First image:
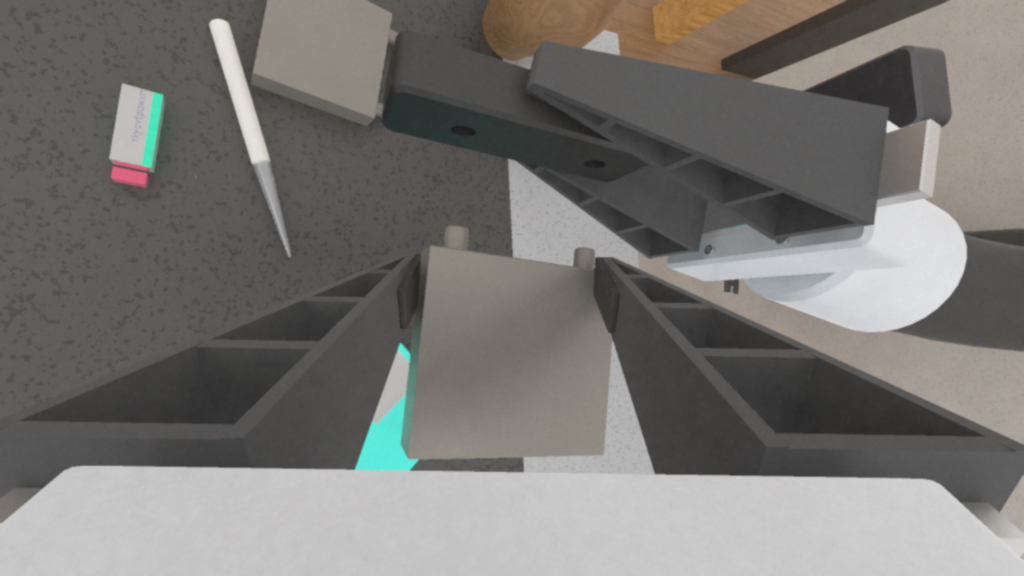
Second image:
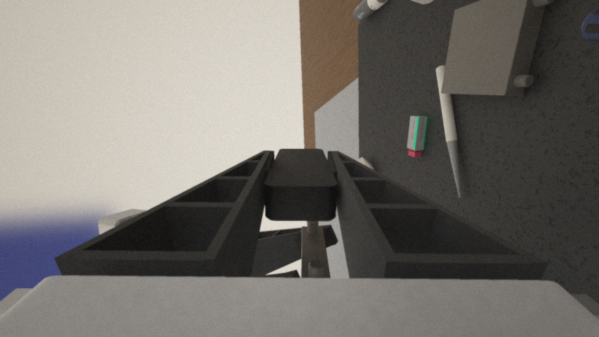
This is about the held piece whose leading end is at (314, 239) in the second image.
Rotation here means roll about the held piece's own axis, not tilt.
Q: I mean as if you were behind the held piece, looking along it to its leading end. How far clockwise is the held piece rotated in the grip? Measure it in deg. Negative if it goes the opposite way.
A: 21

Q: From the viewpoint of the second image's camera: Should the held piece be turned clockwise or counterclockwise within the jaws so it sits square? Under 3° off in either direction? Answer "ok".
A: Clockwise

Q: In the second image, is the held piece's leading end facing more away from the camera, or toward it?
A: Toward
